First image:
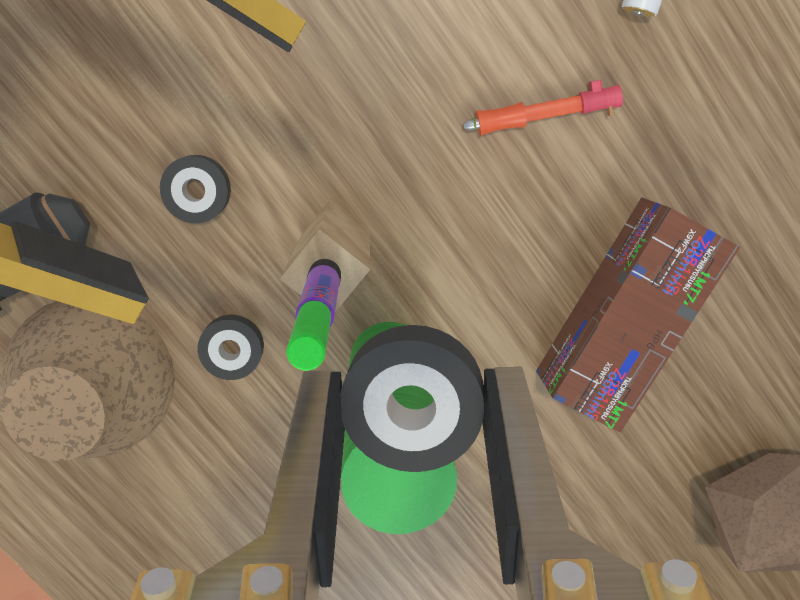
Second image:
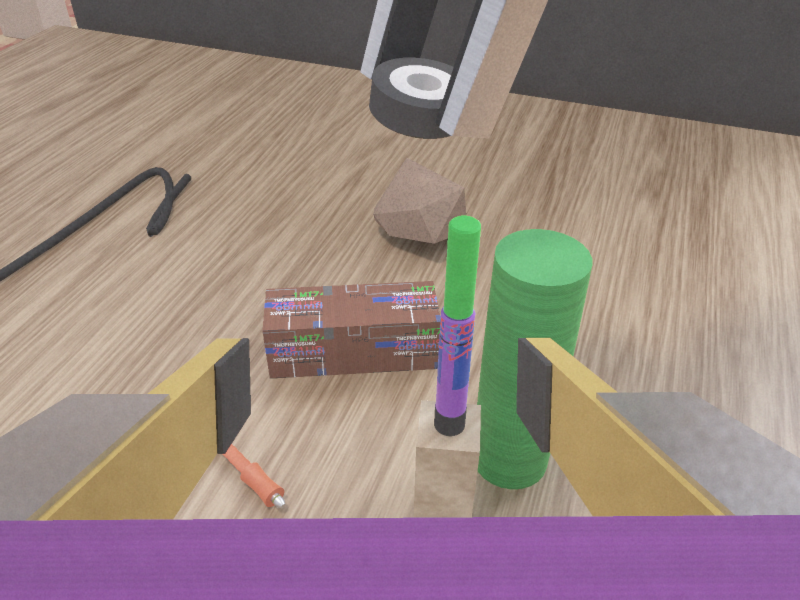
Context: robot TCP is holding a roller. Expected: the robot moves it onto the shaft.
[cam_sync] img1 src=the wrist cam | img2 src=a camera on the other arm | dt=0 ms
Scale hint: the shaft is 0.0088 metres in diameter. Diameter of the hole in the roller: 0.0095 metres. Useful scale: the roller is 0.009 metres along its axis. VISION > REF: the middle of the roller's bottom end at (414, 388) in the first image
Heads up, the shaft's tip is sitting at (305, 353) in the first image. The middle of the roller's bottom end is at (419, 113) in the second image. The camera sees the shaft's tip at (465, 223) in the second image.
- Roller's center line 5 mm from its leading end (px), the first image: (412, 398)
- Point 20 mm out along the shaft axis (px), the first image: (298, 383)
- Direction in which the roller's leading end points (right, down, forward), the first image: [0.09, -0.32, 0.94]
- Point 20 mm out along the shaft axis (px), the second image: (470, 156)
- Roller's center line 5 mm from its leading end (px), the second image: (421, 96)
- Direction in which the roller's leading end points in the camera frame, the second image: [-0.13, 0.71, 0.69]
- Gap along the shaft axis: 22 mm
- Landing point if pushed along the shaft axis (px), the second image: (417, 185)
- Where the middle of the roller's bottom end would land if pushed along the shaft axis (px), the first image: (409, 353)
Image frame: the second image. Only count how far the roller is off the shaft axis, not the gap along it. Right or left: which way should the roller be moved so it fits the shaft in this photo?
right
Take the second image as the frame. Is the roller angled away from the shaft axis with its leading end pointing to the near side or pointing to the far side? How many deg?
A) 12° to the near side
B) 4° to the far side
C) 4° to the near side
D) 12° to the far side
B
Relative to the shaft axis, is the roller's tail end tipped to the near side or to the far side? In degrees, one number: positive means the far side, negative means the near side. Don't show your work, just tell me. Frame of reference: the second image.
-4
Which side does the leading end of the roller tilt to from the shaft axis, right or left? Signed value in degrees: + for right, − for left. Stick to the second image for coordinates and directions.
-7
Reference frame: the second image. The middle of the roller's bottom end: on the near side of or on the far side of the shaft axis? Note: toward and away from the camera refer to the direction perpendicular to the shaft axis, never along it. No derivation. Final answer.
Far side
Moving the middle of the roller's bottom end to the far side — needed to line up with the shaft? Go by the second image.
No
